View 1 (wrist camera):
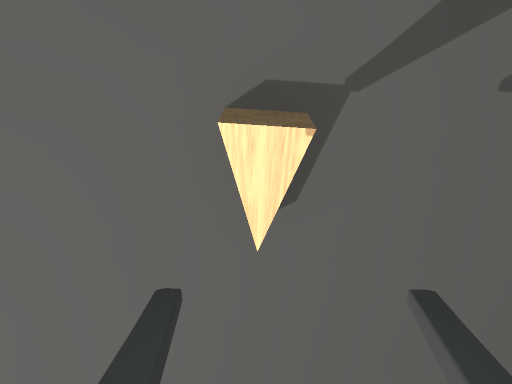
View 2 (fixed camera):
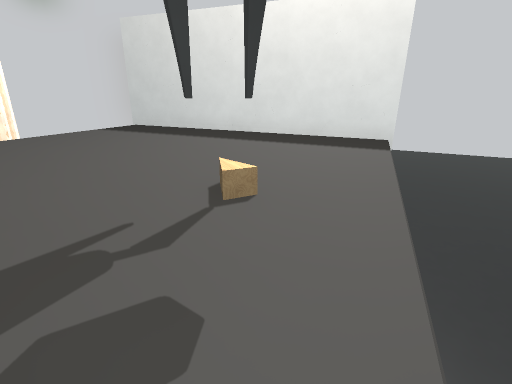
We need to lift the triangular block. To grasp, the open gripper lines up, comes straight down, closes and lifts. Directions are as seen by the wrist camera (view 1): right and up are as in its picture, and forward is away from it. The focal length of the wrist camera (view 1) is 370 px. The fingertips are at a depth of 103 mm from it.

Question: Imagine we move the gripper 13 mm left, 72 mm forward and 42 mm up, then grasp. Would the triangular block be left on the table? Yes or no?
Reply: No

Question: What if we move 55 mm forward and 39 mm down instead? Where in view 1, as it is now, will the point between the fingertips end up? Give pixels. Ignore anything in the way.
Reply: (281, 349)

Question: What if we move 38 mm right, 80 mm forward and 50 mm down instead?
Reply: (354, 351)
